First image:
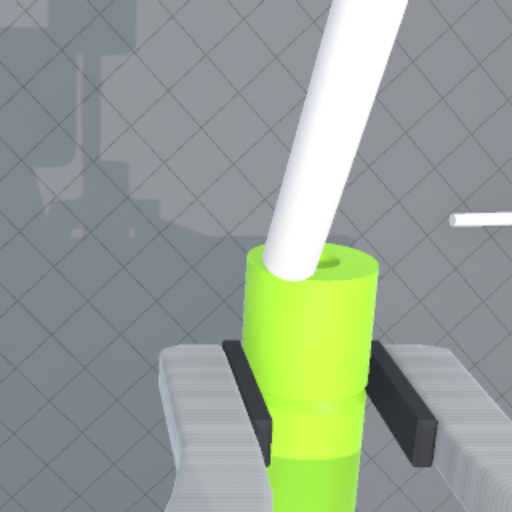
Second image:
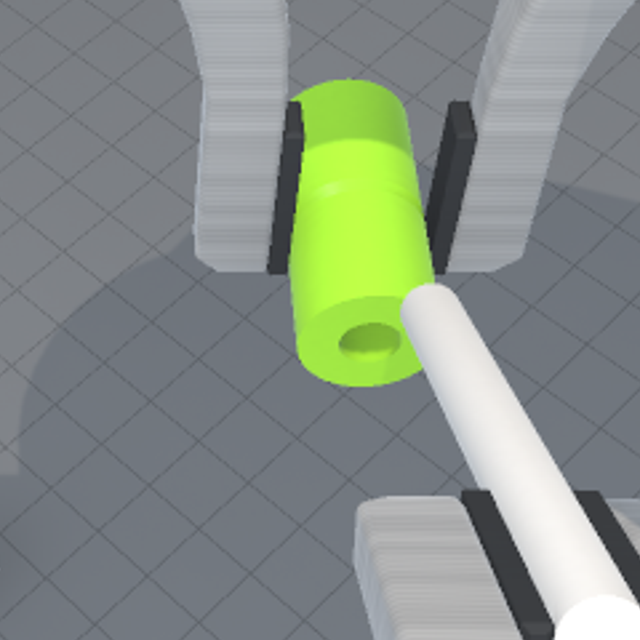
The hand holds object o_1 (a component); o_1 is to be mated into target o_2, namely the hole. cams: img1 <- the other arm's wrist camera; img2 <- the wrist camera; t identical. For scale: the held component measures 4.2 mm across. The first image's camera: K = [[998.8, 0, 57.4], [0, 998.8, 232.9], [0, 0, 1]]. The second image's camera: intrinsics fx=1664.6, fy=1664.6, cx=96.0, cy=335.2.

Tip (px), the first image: [289, 260]
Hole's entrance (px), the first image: [311, 259]
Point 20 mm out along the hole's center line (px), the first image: [330, 18]
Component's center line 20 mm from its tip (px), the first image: [352, 57]
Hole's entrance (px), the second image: [370, 342]
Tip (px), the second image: [430, 311]
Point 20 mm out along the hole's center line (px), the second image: [402, 577]
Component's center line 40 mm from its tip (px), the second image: [570, 576]
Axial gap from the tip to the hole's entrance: 2 mm
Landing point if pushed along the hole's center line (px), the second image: [427, 291]
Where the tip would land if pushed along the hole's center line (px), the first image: [288, 283]
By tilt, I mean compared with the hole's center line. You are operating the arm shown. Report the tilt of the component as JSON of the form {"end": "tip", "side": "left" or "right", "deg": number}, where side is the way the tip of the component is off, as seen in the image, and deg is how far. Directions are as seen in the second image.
{"end": "tip", "side": "left", "deg": 6}
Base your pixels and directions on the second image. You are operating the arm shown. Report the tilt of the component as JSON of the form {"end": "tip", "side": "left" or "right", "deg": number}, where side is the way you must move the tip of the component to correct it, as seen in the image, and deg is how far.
{"end": "tip", "side": "right", "deg": 6}
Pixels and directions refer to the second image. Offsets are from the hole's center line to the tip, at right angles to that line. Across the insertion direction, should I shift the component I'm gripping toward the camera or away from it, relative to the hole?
I should shift it away from the camera.
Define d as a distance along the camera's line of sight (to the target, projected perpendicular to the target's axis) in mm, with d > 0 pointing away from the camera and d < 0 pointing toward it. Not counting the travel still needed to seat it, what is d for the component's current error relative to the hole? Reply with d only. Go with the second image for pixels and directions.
-5
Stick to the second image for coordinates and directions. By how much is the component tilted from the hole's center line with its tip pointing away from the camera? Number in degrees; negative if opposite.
31
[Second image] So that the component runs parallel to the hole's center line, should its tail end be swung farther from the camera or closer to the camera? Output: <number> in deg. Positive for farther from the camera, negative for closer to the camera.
31
